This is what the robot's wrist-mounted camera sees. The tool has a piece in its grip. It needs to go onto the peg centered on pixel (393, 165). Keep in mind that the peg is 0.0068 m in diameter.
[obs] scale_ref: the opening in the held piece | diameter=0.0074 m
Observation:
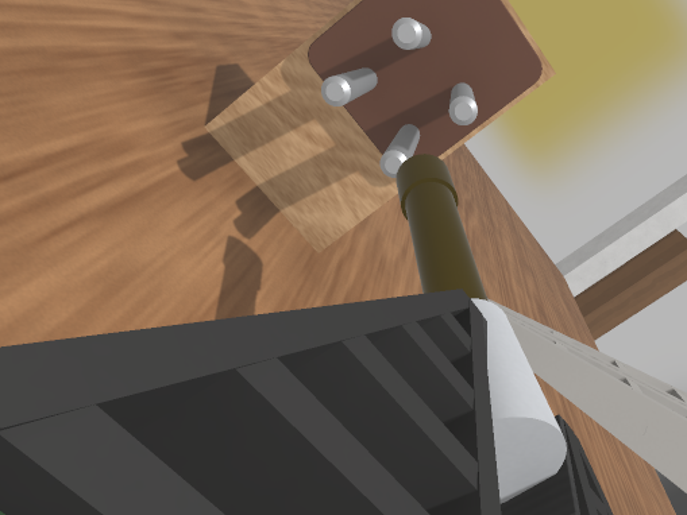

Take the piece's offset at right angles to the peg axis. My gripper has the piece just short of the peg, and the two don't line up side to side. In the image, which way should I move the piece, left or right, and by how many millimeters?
Left, 7.5 mm

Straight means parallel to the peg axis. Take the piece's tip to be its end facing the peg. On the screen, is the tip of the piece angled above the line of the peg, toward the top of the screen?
Yes

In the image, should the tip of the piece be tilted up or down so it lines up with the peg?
down

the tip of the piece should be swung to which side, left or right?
right

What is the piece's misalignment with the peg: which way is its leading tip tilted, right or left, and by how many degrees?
Left, 10 degrees

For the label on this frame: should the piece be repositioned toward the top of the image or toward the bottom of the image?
Top

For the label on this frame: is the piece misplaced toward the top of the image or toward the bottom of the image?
Bottom
